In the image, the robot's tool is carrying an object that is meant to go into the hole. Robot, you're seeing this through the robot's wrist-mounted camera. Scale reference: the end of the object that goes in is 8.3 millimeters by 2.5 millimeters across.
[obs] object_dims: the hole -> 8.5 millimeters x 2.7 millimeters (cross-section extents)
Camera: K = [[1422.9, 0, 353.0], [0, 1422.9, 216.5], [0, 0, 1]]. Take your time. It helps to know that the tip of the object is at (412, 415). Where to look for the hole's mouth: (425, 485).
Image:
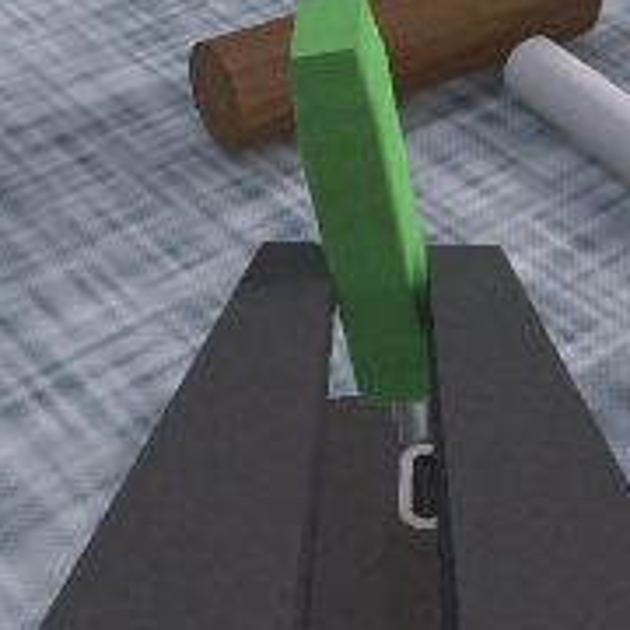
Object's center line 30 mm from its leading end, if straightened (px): (422, 143)
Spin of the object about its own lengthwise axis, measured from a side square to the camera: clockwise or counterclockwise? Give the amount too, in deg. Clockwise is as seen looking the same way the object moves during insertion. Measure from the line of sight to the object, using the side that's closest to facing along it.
Clockwise, 8°
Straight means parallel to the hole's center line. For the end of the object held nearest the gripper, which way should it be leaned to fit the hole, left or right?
right
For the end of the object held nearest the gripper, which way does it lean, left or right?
left
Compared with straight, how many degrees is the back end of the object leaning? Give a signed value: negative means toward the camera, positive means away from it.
+4°
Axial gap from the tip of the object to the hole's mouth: 1.2 cm
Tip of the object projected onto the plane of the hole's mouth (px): (409, 500)
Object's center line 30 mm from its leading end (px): (351, 132)
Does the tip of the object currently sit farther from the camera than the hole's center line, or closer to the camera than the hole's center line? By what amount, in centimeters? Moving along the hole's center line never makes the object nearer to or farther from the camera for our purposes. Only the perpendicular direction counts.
Closer, 0.2 cm
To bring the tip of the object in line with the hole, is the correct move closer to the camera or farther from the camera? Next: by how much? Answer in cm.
Farther, 0.2 cm
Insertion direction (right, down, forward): [0.00, 0.79, 0.61]
